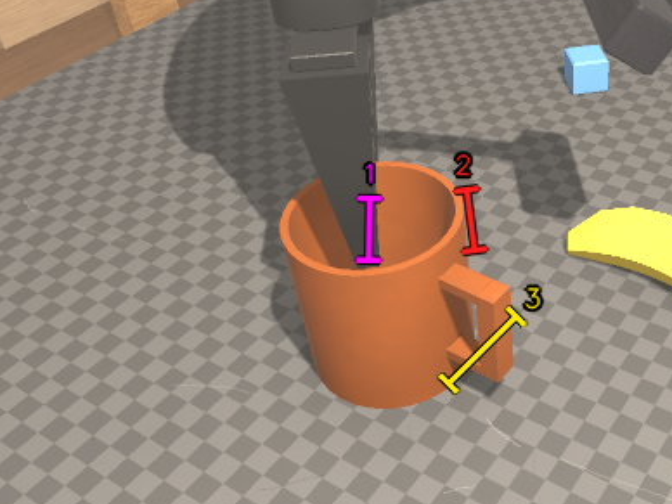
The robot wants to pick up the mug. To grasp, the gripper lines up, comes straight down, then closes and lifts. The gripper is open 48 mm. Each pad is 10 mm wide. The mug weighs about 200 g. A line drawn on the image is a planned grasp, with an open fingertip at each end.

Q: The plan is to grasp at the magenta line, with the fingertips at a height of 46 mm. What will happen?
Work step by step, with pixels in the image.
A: Open fingertips: [369, 198] and [368, 260]
Way in: clear.
The fingers overlap it by 37 mm from their tips.
Width at the pads: 5 mm
Once gripped, the pads press on it about 5° from head-on.
Weight: about 200 g
Center of mass: [395, 298], 42 mm horizontally from the middle of where it's gripped
The pads can hold that.
Answer: It's held firmly, and lifts cleanly.
